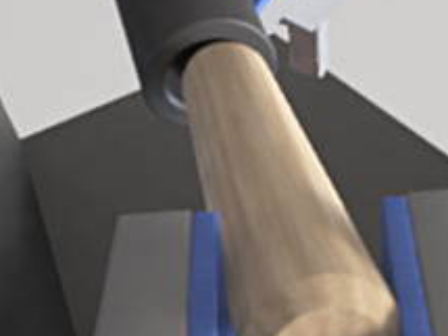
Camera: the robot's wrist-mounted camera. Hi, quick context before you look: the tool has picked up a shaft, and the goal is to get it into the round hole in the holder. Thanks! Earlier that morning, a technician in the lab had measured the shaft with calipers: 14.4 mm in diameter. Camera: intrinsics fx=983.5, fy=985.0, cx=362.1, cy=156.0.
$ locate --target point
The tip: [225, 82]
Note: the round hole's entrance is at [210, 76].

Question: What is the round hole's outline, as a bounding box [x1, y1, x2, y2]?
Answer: [166, 41, 253, 109]
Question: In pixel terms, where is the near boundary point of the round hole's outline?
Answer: [198, 44]
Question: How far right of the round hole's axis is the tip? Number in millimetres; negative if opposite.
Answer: 2.0
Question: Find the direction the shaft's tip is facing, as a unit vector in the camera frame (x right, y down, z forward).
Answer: [-0.22, -0.33, 0.92]
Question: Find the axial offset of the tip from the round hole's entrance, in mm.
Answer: 2.5 mm
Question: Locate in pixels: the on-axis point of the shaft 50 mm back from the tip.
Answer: [266, 193]
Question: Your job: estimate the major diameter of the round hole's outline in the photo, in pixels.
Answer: 89 px
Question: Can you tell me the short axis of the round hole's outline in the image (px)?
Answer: 66 px
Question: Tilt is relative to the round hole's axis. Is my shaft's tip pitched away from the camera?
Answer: Yes.
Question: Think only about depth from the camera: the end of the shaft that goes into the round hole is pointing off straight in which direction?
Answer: Away from the camera
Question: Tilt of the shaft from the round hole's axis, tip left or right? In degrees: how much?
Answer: 0 deg
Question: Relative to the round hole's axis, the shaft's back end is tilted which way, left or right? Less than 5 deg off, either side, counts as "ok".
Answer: ok
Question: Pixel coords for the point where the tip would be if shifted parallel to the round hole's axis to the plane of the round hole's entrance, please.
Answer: [222, 72]
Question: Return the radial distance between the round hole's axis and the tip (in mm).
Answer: 2.0 mm
